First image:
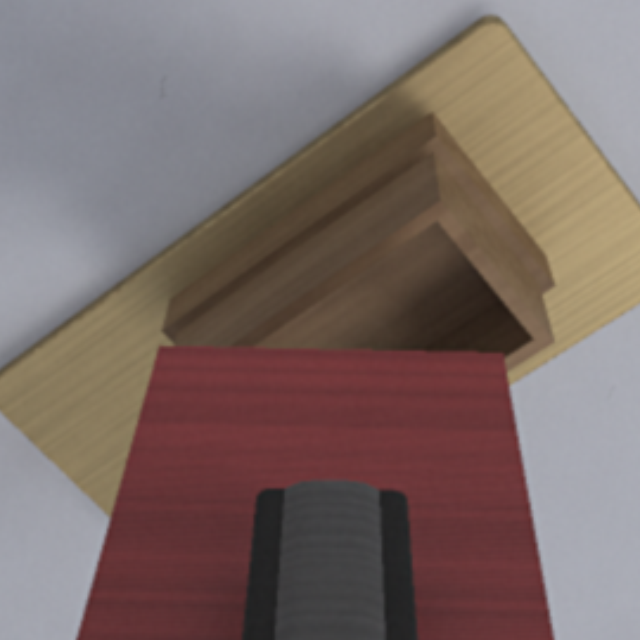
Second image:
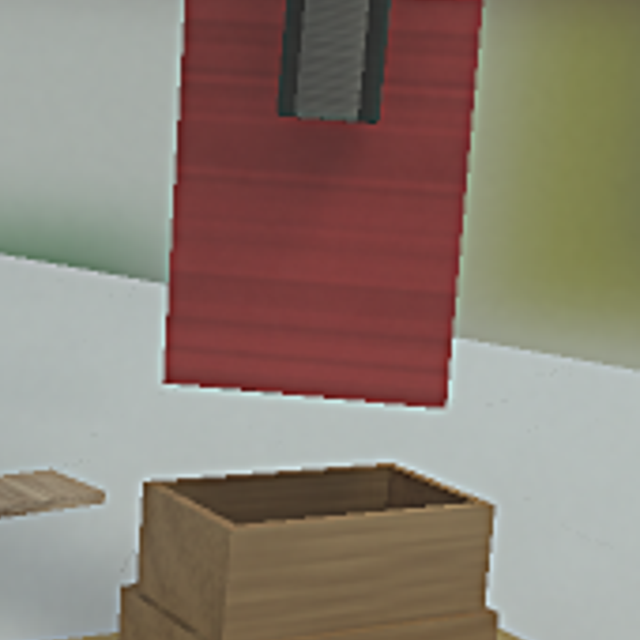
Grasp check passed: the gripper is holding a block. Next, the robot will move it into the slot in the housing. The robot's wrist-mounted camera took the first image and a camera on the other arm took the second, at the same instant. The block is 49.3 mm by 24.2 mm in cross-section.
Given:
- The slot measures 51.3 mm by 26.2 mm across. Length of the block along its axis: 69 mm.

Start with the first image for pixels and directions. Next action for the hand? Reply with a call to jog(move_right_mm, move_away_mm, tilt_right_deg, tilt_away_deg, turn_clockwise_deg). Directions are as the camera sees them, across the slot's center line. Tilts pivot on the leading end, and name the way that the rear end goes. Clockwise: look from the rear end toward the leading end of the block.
jog(3.9, 2.7, 1, 0, -39)
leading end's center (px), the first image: (330, 419)
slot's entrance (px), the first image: (356, 367)
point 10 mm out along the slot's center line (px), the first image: (356, 400)
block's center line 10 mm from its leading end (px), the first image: (328, 458)
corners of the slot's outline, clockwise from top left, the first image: (182, 395), (437, 220), (534, 339), (283, 499)
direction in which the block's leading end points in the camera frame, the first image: [0.03, -0.44, 0.90]
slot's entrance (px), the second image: (319, 493)
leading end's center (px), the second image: (308, 383)
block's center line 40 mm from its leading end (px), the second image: (324, 161)
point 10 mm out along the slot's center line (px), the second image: (324, 439)
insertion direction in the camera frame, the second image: [-0.07, 0.98, 0.16]
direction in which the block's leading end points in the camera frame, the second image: [-0.06, 0.98, 0.17]
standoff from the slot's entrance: 19.4 mm
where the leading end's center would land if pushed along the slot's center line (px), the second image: (299, 487)
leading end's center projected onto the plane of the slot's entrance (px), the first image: (332, 352)
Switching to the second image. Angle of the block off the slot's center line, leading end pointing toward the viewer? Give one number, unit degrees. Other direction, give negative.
0
